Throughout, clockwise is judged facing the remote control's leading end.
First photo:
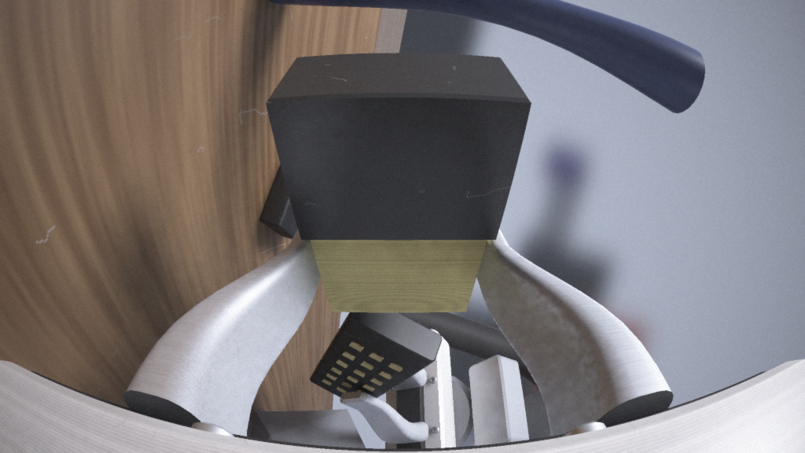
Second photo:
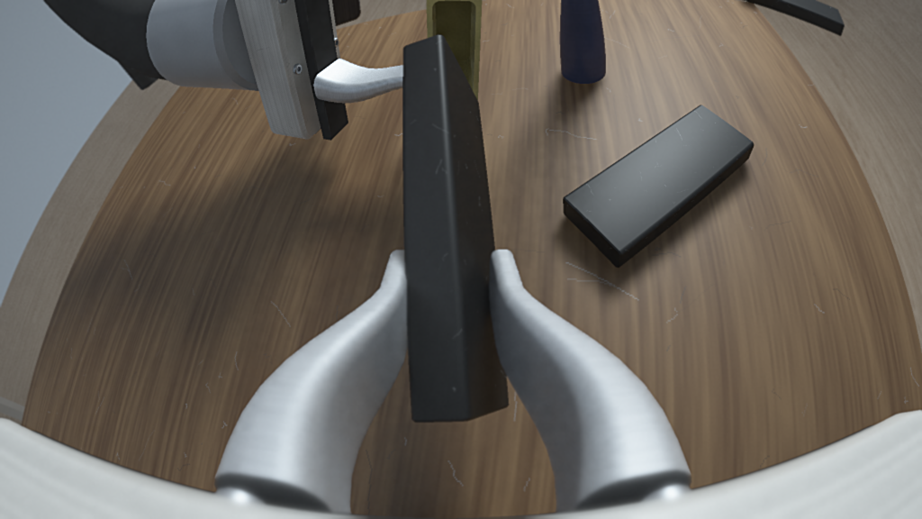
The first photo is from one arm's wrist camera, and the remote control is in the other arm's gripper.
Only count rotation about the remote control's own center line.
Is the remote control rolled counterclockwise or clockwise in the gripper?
Clockwise
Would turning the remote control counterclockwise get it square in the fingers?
Yes
